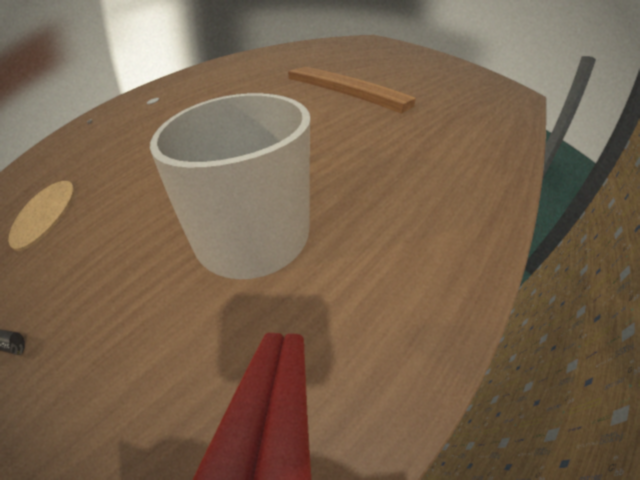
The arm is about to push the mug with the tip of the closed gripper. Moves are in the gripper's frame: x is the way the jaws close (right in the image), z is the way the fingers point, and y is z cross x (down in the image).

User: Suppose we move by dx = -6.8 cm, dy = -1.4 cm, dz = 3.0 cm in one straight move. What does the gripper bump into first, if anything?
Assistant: Nothing
